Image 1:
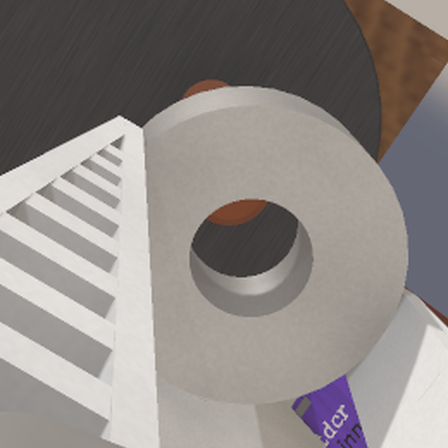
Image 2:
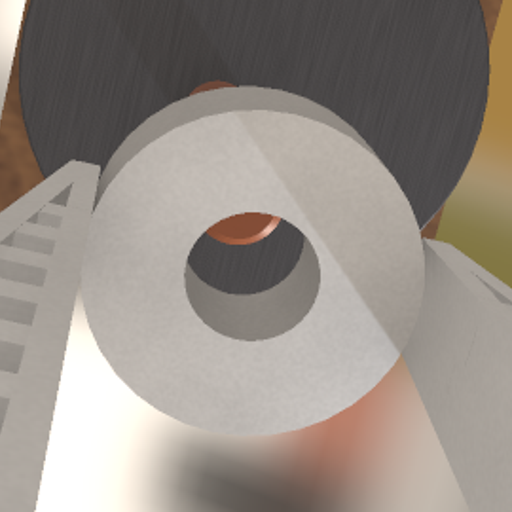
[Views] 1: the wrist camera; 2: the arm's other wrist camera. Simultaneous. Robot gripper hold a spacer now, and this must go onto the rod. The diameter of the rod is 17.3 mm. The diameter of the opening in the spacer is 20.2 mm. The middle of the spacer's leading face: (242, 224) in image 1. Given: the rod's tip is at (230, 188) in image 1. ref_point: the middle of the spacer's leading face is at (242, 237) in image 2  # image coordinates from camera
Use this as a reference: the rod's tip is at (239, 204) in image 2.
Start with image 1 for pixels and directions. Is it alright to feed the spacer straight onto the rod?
Not yet. Move the spacer 1 mm toward the viewer. Then push it straight on.
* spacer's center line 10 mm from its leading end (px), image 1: (248, 246)
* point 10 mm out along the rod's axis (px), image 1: (234, 206)
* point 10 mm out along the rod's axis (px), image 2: (244, 225)
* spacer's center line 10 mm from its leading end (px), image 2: (249, 263)
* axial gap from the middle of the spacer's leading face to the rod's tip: 16 mm
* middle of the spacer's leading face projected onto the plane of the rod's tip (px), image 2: (234, 201)
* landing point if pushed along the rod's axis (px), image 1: (233, 192)
